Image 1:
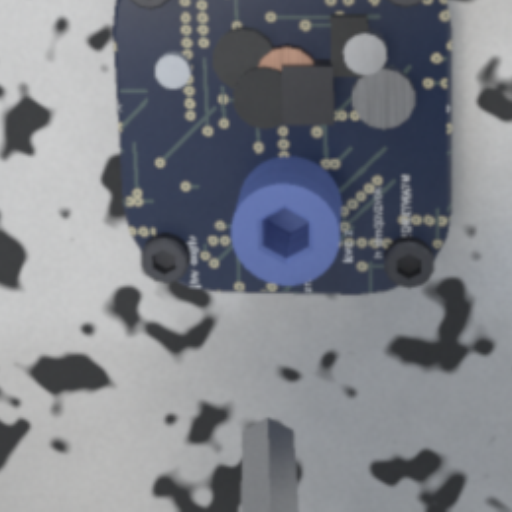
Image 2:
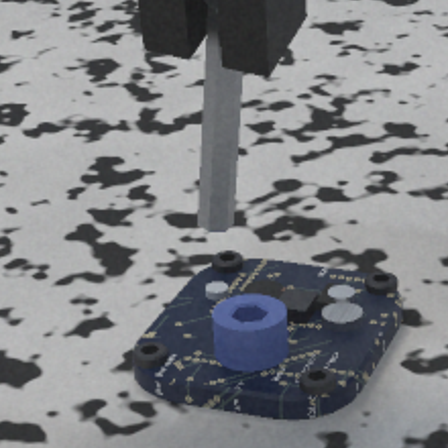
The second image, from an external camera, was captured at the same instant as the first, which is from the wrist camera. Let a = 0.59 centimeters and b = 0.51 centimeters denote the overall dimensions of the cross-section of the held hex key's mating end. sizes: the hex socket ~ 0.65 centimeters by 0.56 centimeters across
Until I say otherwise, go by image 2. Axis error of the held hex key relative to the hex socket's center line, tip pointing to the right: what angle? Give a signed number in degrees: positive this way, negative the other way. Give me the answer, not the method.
-7
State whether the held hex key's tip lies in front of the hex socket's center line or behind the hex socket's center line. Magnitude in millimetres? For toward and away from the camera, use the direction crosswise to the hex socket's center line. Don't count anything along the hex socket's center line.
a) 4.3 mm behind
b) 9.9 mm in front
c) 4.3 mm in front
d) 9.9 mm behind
b
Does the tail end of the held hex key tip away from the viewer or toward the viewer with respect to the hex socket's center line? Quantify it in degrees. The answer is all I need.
toward, 1°
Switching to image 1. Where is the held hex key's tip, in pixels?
(268, 441)
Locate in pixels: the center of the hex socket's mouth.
(285, 235)
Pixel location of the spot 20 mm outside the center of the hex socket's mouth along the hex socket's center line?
(269, 332)
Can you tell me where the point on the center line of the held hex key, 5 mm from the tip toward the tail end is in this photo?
(269, 476)
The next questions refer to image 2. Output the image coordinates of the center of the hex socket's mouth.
(249, 312)
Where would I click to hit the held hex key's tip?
(215, 225)
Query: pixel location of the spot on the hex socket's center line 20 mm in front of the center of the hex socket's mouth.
(242, 206)
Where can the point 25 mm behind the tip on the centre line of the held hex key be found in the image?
(223, 78)
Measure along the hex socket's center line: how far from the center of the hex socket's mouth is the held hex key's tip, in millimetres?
21.6 mm
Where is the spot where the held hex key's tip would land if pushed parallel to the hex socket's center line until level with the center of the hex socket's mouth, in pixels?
(224, 342)
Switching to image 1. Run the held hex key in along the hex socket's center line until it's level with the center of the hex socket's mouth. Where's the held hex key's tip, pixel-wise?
(285, 319)
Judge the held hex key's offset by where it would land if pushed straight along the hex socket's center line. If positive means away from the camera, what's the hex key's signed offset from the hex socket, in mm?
+10.8 mm
